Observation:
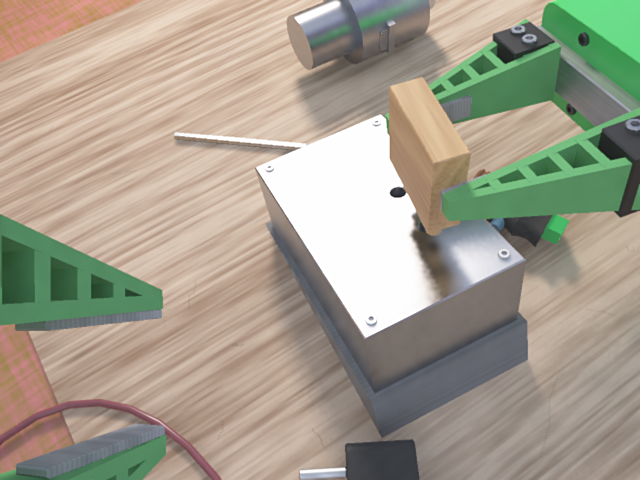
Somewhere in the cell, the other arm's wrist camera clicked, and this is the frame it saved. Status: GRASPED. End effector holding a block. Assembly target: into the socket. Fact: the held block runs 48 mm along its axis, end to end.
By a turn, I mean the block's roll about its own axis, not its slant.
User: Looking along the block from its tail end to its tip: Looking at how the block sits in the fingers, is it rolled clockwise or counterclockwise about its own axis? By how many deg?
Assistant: Clockwise, 2°

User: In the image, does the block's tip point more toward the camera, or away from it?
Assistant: Away

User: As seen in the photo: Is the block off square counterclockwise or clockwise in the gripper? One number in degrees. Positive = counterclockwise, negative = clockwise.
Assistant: -2
